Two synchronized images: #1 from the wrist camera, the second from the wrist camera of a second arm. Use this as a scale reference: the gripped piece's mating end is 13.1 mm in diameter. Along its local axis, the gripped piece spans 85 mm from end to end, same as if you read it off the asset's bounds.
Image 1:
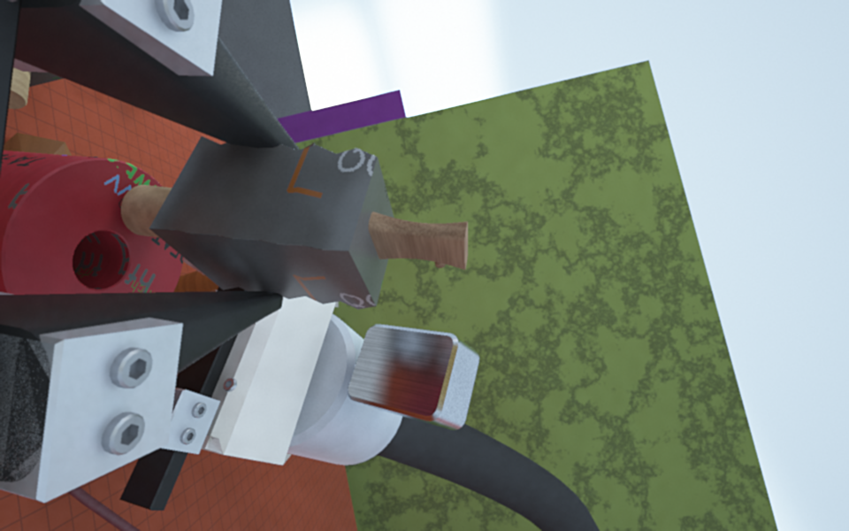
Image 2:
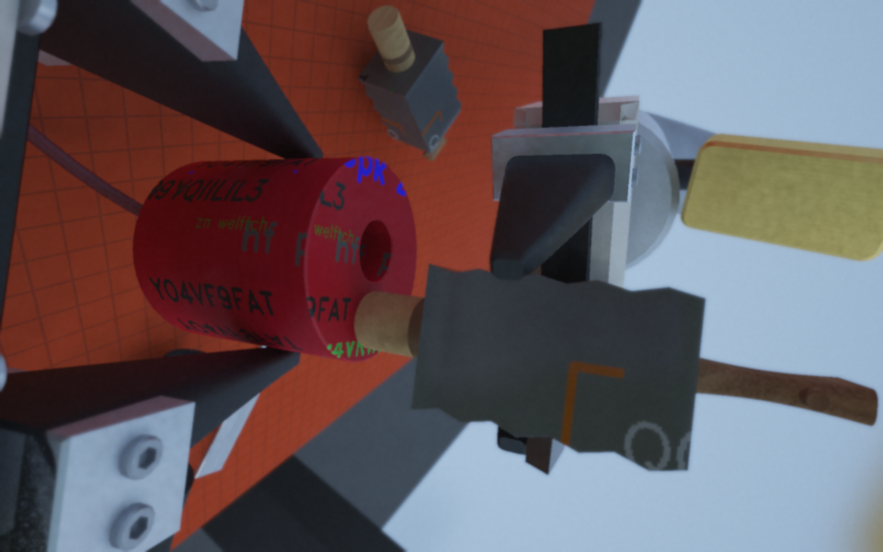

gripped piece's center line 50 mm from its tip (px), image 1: [321, 230]
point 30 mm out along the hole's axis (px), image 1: [210, 275]
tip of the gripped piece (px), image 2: [370, 319]
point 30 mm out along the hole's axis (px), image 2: [502, 259]
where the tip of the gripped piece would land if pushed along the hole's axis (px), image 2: [367, 318]

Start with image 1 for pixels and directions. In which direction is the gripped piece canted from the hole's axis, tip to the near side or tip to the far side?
near side

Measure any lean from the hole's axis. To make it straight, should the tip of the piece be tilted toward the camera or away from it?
The tip should be tilted 2.9° away from the camera.

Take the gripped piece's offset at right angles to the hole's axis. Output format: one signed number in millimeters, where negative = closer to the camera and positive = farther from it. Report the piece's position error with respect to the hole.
8
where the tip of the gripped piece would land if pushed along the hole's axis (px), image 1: [139, 209]

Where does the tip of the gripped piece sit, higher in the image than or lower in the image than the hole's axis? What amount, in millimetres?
higher, 14 mm
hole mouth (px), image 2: [377, 251]
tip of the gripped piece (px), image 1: [141, 210]

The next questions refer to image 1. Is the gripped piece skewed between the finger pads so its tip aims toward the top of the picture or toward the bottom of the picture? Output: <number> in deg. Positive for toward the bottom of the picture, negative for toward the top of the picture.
-0.2
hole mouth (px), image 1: [103, 260]

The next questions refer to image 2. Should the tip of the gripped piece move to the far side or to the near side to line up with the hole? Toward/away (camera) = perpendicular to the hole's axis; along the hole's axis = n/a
far side

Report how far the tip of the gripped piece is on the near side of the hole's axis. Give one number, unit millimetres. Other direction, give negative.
1
